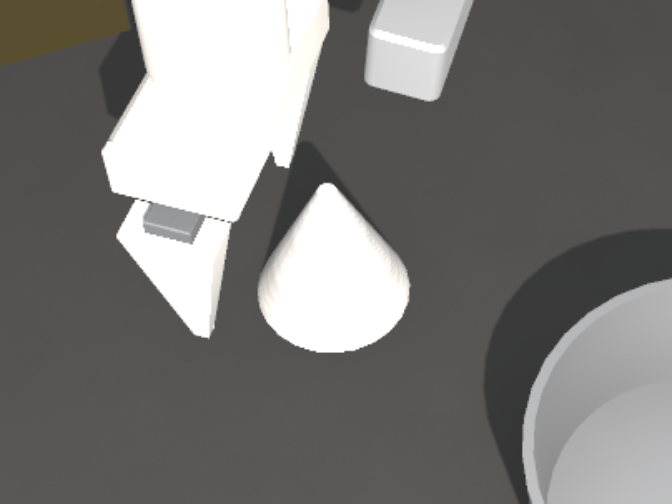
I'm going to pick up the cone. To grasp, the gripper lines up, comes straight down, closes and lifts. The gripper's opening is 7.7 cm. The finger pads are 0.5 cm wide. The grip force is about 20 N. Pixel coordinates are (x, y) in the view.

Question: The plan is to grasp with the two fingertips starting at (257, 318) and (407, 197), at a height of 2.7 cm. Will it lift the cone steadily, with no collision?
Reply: Yes.
